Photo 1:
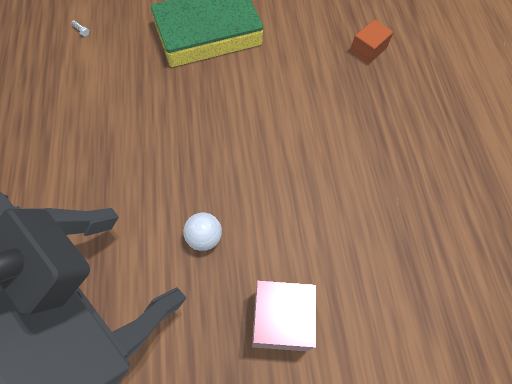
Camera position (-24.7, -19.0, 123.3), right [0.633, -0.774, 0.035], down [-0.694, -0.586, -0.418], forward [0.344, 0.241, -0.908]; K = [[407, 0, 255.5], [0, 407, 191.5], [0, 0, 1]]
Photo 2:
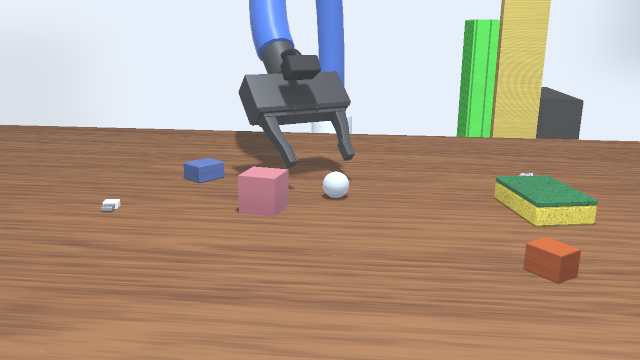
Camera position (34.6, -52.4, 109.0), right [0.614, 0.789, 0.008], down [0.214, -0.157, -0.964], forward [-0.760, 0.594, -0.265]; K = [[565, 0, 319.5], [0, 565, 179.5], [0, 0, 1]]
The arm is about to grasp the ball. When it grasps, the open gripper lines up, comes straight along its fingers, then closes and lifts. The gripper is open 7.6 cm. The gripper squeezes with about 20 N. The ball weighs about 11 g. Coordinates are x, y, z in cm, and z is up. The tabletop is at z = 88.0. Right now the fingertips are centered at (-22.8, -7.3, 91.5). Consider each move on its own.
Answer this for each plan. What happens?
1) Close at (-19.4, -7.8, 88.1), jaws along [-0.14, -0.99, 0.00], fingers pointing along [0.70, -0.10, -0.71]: A finger hits the table on the way in.
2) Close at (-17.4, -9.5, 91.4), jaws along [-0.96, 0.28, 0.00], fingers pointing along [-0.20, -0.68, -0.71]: It slips out as the fingers close.
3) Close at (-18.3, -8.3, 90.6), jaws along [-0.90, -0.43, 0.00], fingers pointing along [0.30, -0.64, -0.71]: It slips out of the fingers as they lift.
